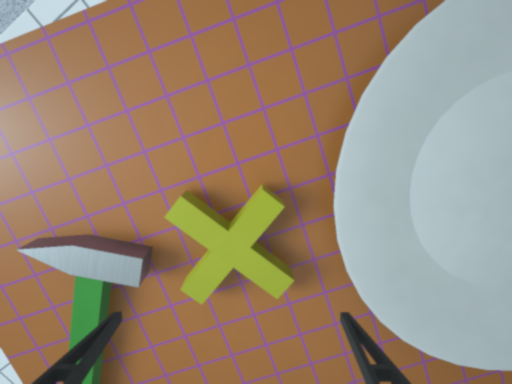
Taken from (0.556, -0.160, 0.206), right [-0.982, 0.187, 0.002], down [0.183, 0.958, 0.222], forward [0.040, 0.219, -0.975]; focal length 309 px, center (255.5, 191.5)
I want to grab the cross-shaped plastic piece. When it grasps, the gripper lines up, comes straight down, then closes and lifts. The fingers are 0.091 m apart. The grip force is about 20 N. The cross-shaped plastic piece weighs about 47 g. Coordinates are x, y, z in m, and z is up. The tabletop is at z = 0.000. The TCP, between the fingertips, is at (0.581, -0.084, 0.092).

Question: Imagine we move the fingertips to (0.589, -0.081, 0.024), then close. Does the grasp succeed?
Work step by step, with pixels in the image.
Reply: Open fingertips: (156, 256) and (299, 256)
Their height above the table: 0.024 m
Way in: clear.
Between the pads: nothing. They close 0.006 m short of it.
Answer: No.

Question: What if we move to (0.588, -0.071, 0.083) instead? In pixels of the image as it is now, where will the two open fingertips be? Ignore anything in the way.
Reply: (124, 331) and (324, 331)

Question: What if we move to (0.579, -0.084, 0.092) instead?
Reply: (126, 315) and (344, 315)

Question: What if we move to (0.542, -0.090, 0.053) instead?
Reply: (220, 249) and (391, 249)

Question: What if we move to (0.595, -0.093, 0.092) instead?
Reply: (85, 304) and (305, 304)

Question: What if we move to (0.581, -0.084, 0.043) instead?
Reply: (158, 263) and (317, 263)

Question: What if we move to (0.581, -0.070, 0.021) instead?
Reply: (174, 268) and (313, 268)
